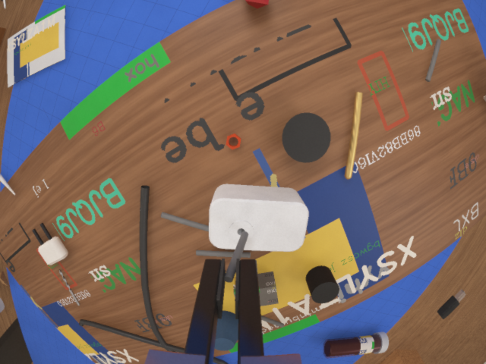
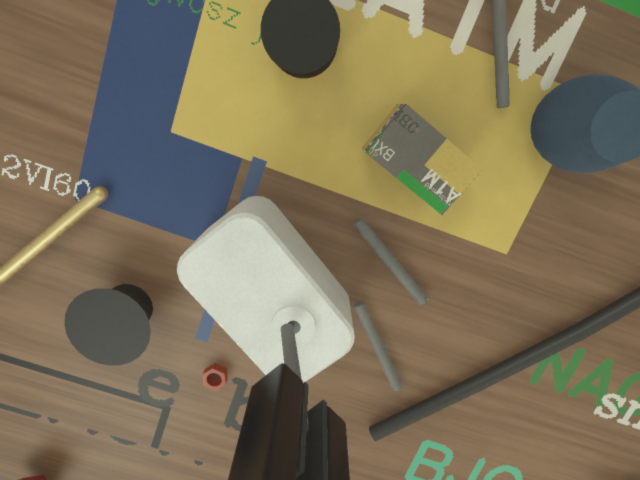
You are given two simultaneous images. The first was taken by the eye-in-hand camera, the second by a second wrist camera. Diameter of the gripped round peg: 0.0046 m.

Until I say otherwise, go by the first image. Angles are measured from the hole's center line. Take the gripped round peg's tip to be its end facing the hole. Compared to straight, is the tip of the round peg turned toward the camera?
Yes
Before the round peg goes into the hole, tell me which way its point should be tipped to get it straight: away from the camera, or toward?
Away
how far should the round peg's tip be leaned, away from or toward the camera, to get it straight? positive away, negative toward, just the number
+2°
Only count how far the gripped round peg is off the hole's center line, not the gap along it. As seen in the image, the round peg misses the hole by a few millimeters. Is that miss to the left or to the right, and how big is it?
To the right, 2.4 mm
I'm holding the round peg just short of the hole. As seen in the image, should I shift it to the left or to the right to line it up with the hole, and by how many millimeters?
To the left, 2.4 mm
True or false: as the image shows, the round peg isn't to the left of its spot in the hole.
True
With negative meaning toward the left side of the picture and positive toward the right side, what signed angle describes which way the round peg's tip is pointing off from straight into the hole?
+11°
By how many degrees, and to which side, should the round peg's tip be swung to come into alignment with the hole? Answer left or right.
11 degrees, left
